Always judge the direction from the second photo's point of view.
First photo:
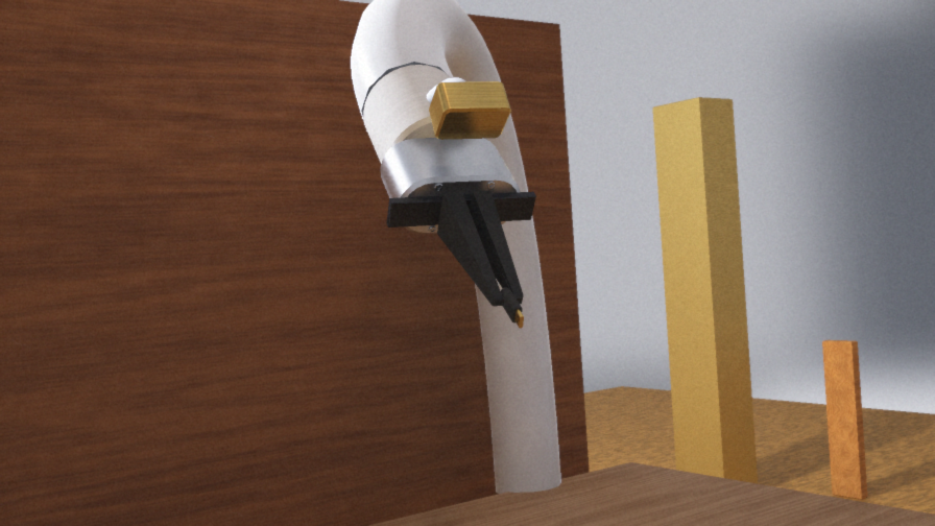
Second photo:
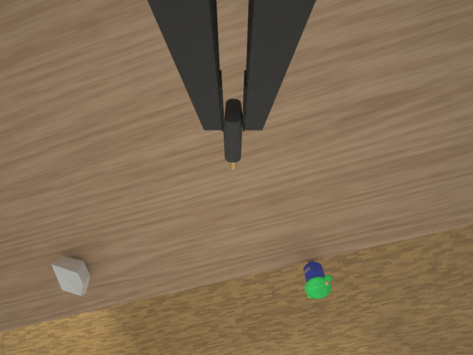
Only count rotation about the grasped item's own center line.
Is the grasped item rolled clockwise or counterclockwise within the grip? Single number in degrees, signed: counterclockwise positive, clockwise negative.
-2.6
